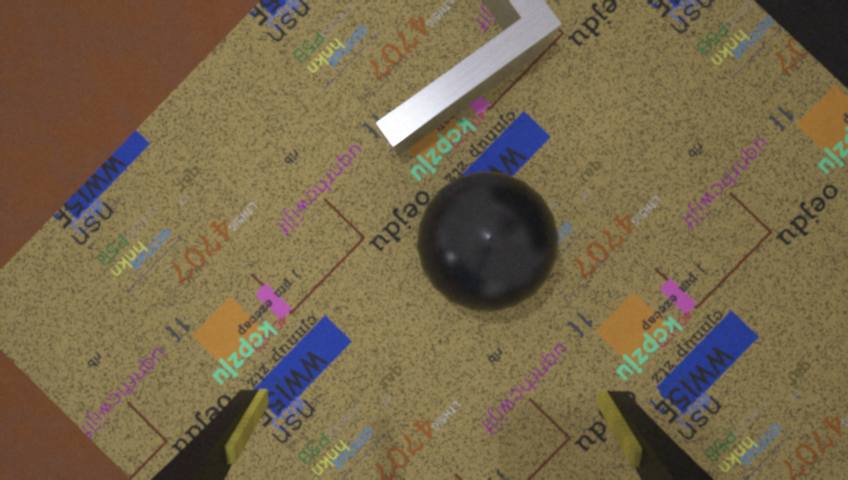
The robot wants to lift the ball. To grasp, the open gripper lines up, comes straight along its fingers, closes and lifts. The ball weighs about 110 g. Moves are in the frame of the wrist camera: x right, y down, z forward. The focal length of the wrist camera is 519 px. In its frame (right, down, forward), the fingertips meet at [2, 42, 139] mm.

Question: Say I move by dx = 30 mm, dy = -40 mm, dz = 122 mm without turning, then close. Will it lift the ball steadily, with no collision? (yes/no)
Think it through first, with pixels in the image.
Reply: Open fingertips: [400, 244] and [576, 244]
Their height above the table: 41 mm
Way in: clear.
The fingers overlap it by 30 mm from their tips.
Width at the pads: 69 mm
Once gripped, the pads press on it about 10° from head-on.
Weight: about 110 g
Center of mass: [486, 241]
The pads can hold that.
Answer: yes
